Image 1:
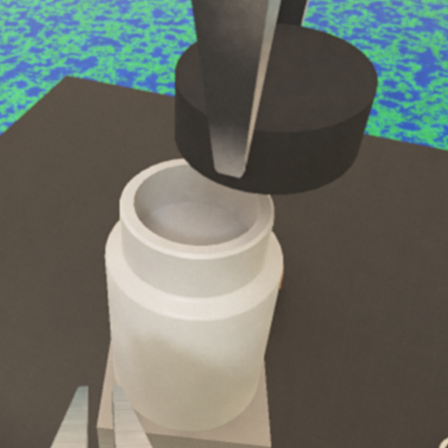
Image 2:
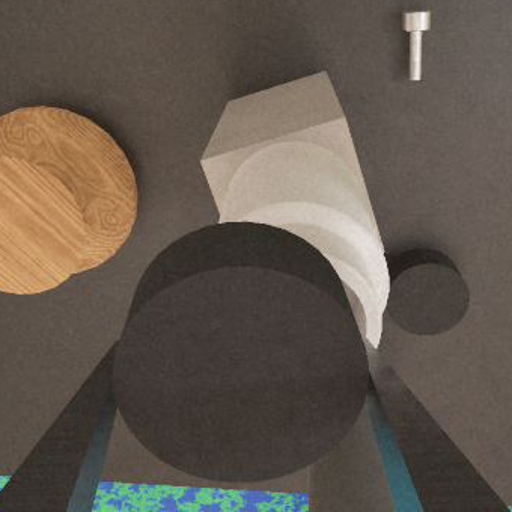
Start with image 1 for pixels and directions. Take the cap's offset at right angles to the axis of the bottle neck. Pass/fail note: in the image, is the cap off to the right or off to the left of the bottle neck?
Off to the right
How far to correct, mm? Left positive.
18.8 mm
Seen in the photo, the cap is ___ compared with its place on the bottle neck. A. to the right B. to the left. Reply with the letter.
A
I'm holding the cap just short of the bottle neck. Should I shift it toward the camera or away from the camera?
I should shift it toward the camera.
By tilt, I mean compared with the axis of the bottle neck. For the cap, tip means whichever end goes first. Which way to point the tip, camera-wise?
Toward the camera.
